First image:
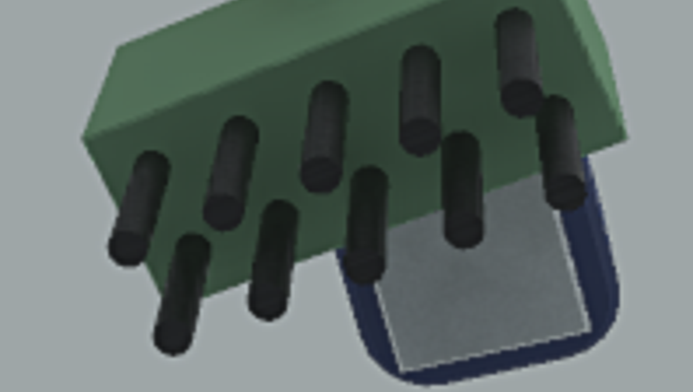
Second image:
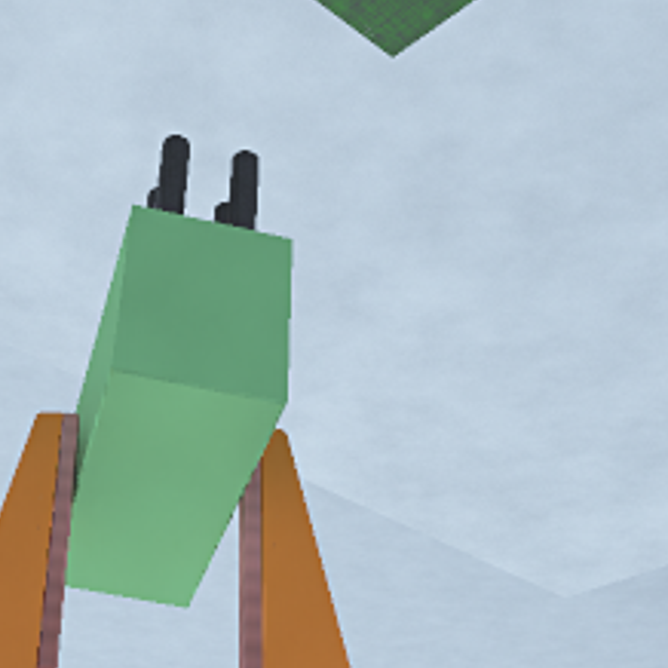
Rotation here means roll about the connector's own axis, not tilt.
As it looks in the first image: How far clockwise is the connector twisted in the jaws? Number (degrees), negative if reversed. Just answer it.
-8
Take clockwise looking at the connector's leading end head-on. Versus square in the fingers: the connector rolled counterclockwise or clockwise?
Counterclockwise
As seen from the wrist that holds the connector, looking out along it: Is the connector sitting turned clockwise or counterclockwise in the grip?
Clockwise
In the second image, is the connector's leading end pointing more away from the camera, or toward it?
Away
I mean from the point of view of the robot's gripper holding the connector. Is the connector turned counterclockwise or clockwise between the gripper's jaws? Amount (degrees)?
Clockwise, 8 degrees
